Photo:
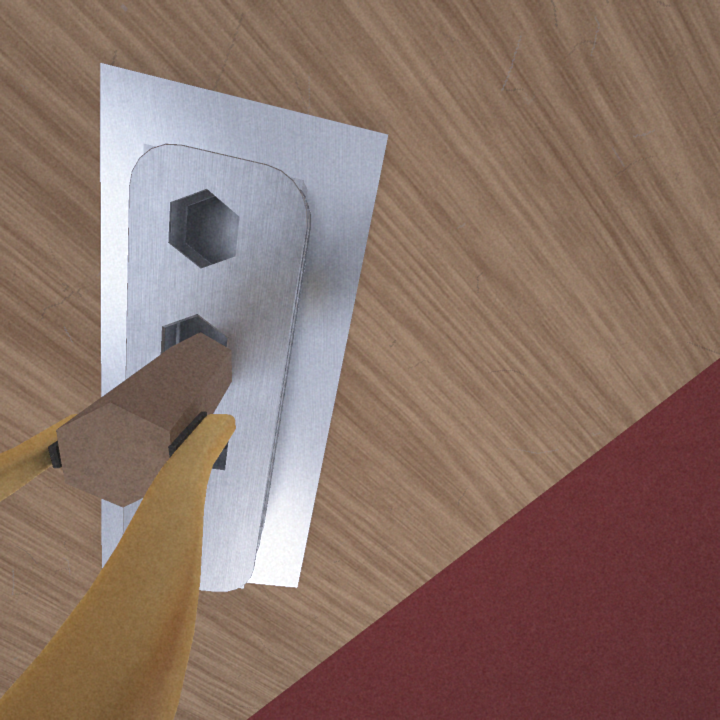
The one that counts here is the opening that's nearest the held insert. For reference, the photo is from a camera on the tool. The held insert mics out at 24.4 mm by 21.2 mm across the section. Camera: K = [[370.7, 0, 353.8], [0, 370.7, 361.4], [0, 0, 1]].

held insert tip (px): [201, 364]
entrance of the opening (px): [194, 350]
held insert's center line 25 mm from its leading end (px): [179, 389]
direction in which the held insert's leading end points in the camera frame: [-0.11, -0.29, 0.95]
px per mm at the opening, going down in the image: 2.7
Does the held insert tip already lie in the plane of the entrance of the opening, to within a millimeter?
yes
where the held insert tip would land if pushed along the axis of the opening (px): [202, 364]
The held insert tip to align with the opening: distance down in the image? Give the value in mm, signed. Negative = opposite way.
-5.4
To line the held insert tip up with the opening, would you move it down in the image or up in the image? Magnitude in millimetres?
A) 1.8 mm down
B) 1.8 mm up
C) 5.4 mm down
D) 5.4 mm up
D
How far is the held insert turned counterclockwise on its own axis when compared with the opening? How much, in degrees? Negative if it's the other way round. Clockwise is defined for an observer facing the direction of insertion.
7
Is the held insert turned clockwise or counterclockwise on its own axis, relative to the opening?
counterclockwise
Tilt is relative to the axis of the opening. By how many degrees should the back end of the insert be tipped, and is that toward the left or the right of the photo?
3°, toward the left.
